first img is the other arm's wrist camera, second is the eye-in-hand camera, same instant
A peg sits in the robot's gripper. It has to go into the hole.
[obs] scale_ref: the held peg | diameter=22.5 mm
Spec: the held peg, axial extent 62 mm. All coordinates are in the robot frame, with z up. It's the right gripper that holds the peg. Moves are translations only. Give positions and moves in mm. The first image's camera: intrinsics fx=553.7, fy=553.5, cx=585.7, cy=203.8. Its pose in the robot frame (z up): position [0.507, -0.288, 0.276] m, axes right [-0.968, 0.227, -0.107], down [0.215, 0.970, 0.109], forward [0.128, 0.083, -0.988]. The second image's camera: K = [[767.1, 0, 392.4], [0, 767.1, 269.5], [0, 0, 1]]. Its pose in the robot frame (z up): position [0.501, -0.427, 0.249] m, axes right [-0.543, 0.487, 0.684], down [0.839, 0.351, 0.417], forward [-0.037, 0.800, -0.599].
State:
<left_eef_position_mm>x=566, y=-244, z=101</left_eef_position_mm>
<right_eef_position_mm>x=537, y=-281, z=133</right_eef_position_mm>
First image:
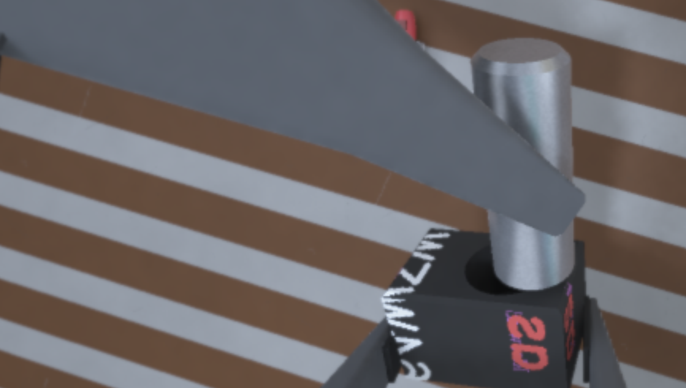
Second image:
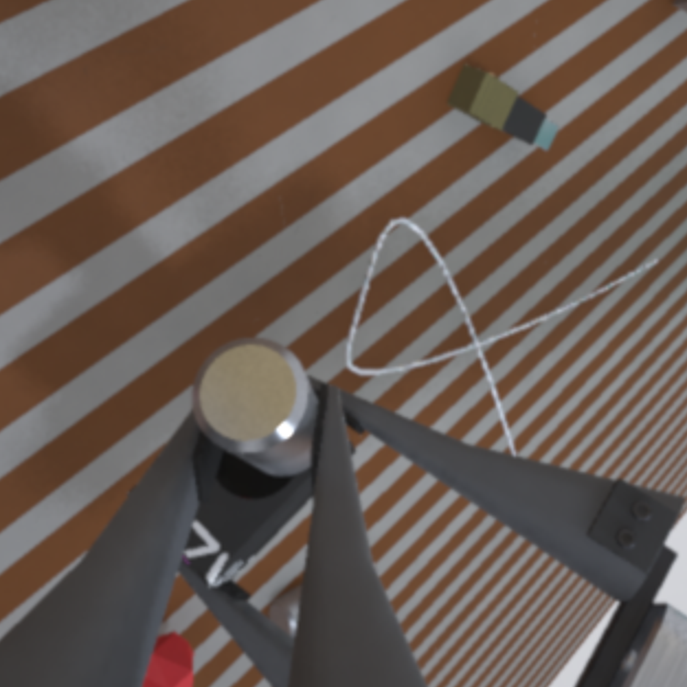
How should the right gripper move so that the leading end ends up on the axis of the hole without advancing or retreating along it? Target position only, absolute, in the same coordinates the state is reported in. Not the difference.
x=545, y=-285, z=130
